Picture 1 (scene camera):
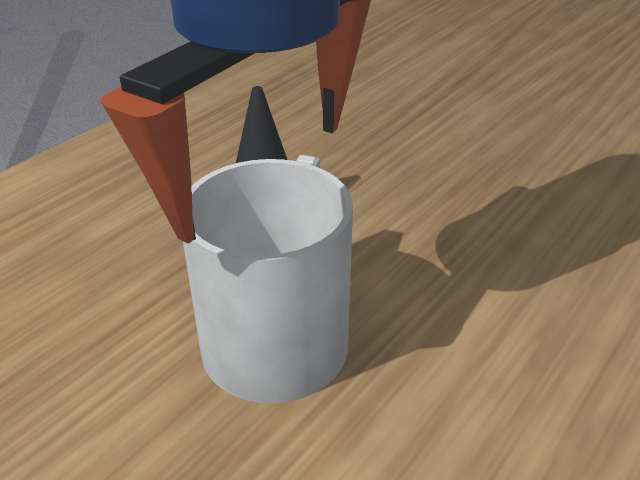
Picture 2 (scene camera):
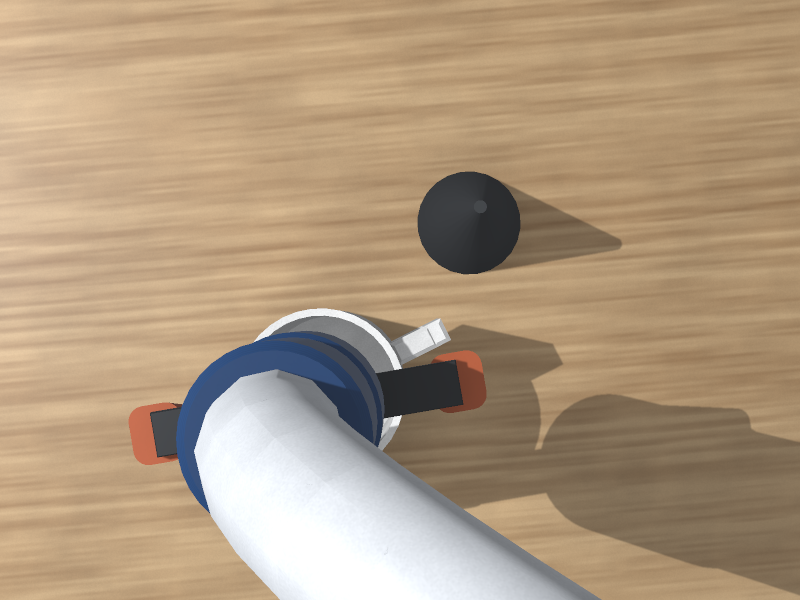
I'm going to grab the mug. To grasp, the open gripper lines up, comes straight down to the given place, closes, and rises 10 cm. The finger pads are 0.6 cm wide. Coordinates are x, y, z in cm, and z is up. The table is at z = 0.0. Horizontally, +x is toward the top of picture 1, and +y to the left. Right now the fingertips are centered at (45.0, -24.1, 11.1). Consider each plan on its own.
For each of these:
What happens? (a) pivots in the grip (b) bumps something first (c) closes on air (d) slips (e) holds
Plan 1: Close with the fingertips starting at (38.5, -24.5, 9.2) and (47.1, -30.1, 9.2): d
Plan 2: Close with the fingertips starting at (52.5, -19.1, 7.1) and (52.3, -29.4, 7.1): c
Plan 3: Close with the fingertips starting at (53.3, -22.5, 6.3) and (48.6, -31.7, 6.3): e
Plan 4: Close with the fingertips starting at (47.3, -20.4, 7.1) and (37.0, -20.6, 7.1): b
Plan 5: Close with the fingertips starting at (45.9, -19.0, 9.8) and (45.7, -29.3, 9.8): c
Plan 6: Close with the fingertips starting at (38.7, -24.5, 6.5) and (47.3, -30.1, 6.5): d
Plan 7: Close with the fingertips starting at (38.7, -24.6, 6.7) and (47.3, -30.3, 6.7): d
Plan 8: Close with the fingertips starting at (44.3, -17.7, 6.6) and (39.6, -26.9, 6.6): d
